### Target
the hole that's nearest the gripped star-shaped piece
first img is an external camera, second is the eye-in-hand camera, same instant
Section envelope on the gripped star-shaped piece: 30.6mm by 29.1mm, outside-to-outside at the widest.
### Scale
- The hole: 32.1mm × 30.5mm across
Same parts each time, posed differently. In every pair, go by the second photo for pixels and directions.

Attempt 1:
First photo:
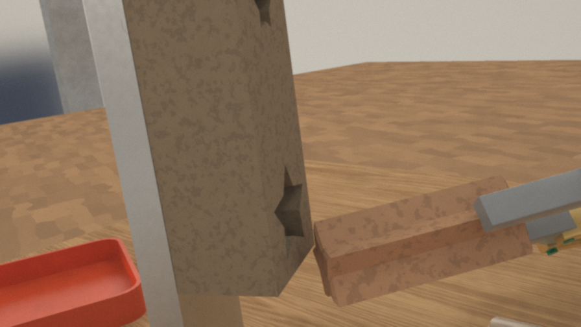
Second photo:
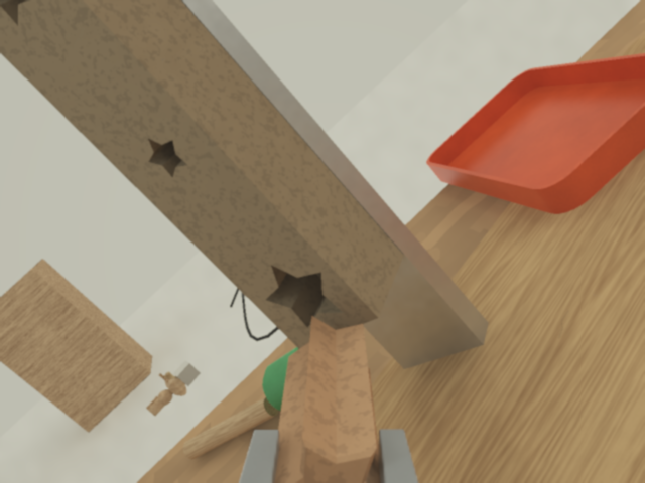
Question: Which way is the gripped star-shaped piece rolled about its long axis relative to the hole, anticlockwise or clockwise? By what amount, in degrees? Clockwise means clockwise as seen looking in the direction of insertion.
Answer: clockwise, 13 deg
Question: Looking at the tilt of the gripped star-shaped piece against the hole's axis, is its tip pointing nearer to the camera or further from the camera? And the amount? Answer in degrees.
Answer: further, 28 deg
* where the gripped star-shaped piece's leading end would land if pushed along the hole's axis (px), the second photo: [339, 333]
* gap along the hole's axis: 8.5 mm

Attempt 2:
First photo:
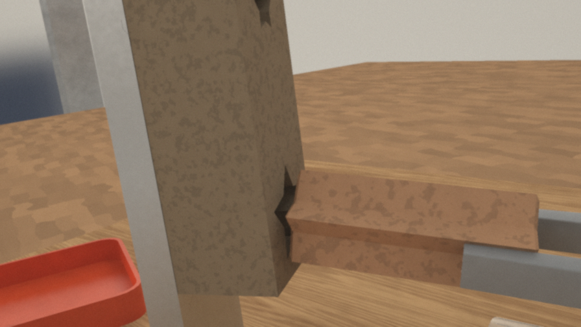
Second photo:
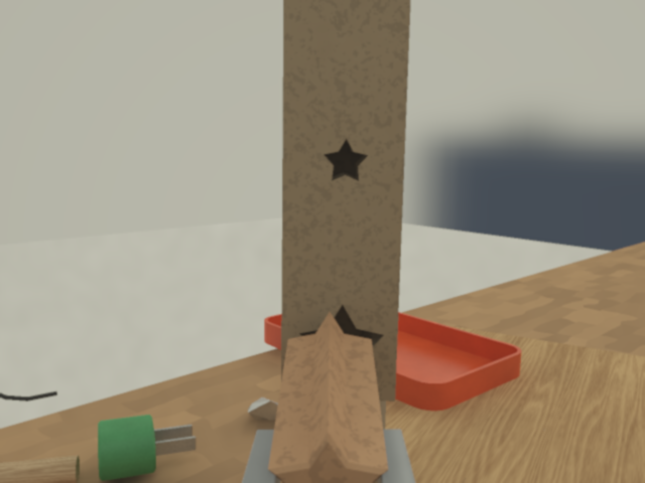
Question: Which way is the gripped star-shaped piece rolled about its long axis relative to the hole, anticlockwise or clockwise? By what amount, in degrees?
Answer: anticlockwise, 1 deg
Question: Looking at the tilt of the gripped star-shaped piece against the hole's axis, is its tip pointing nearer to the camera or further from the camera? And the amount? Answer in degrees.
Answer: nearer, 8 deg
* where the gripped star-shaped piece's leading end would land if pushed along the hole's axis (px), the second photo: [329, 346]
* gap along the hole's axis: 3.8 mm

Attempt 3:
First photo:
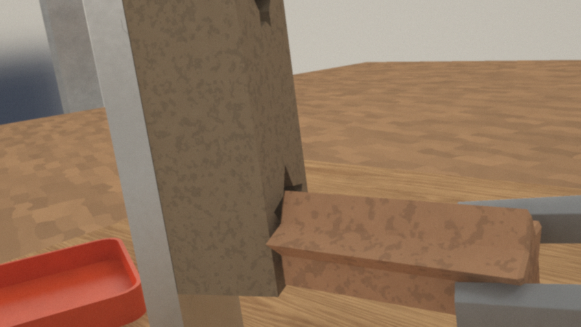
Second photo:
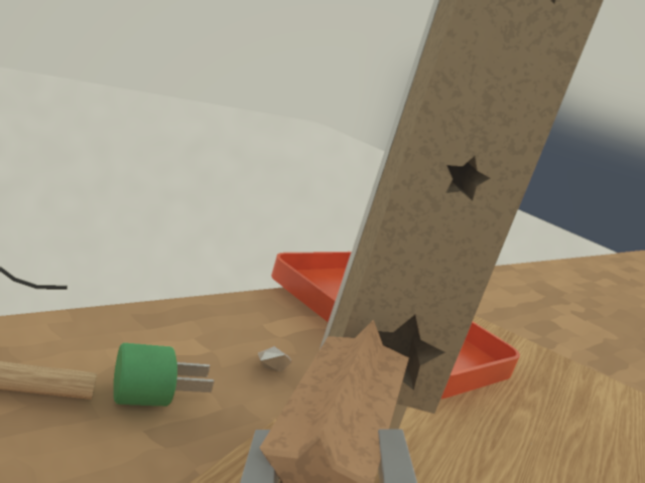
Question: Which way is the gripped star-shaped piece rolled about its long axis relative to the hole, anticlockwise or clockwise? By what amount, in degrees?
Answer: anticlockwise, 7 deg
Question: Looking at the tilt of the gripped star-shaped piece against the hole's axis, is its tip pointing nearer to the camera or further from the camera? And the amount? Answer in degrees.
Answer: further, 5 deg
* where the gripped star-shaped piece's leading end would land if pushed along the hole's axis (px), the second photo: [365, 353]
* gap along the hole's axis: 3.4 mm
